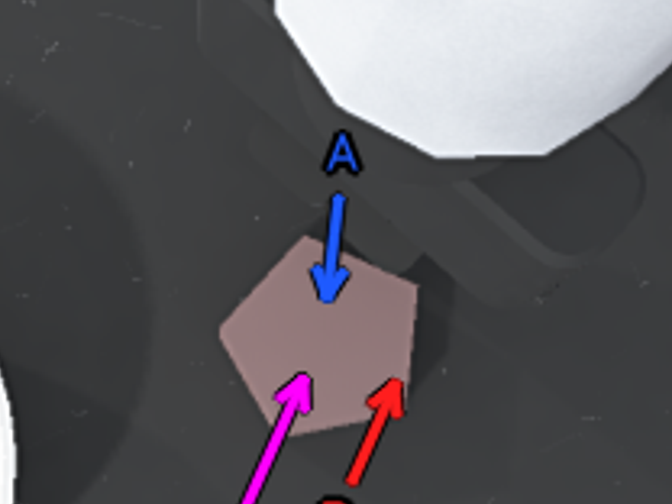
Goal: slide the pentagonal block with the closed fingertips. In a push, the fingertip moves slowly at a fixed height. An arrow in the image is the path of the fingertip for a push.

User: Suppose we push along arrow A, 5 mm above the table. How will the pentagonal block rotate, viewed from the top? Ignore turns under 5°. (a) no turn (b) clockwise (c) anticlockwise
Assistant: a
